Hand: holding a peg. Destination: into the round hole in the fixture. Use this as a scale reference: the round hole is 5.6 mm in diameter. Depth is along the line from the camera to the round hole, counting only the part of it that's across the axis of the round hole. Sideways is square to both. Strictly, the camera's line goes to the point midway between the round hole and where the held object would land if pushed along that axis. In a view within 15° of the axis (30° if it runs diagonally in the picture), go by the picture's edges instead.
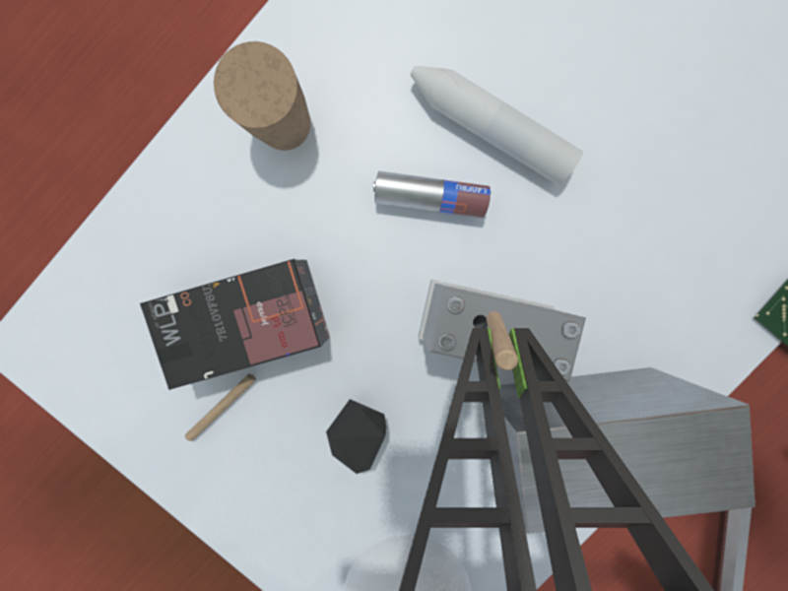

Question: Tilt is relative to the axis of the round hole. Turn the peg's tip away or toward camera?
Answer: toward

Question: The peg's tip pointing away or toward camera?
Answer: away

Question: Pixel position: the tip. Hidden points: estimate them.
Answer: [493, 318]

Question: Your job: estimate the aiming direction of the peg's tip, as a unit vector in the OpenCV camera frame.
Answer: [0.19, -0.16, 0.97]

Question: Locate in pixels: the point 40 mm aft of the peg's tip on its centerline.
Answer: [505, 355]

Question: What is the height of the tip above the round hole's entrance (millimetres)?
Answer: 11.0 mm

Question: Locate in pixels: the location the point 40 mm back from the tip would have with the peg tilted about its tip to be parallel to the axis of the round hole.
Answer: [539, 340]

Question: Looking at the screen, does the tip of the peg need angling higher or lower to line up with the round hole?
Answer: Lower

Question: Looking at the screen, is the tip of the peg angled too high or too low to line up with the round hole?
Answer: Too high

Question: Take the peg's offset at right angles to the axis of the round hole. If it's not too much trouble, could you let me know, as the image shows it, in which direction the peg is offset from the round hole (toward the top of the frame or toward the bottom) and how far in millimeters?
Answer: Toward the top of the frame, 3.6 mm

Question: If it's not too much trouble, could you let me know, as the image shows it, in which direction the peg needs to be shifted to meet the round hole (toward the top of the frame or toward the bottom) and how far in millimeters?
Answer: Toward the bottom of the frame, 3.6 mm

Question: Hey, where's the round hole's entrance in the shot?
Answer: [480, 322]

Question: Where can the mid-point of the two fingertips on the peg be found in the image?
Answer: [498, 333]

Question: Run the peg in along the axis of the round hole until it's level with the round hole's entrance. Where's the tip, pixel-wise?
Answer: [485, 314]
